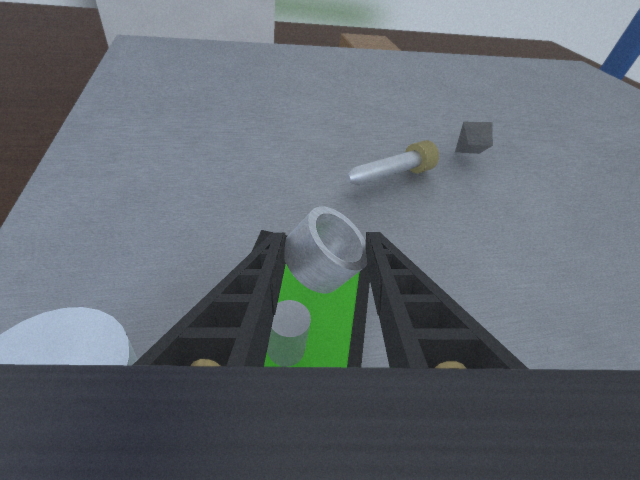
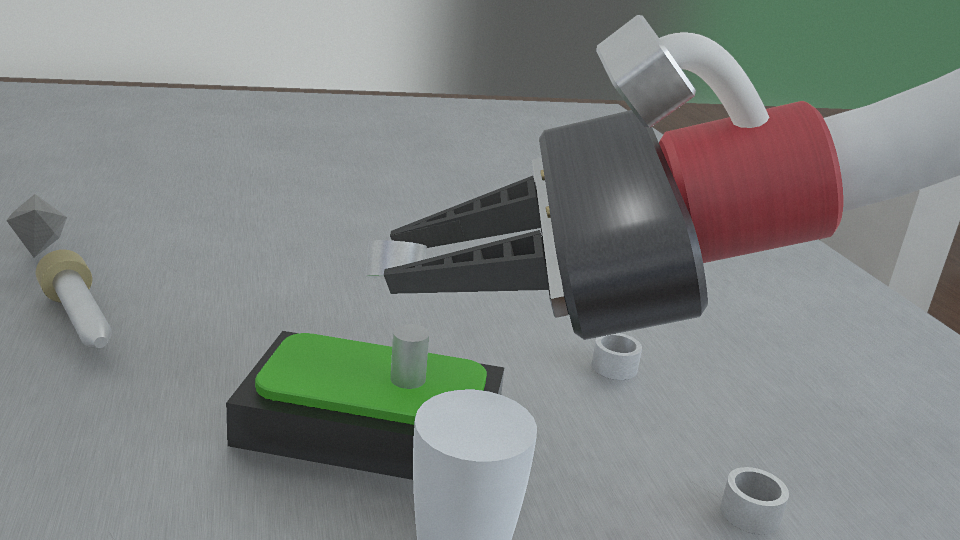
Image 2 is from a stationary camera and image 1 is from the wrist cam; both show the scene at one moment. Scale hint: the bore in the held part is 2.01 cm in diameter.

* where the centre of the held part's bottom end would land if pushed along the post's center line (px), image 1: [306, 299]
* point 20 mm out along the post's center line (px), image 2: [414, 293]
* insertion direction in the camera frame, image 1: [-0.11, 0.71, 0.70]
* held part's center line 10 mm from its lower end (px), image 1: [329, 246]
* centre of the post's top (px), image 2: [411, 332]
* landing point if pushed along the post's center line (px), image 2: [391, 324]
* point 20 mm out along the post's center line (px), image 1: [293, 286]
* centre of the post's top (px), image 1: [289, 317]
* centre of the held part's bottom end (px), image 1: [312, 261]
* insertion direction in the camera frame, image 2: [-0.10, 0.91, 0.41]
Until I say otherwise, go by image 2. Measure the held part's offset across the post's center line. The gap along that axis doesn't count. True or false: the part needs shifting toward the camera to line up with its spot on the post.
True
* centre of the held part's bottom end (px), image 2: [394, 278]
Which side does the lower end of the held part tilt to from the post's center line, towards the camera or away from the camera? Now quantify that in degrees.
29° towards
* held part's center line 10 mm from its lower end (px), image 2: [396, 256]
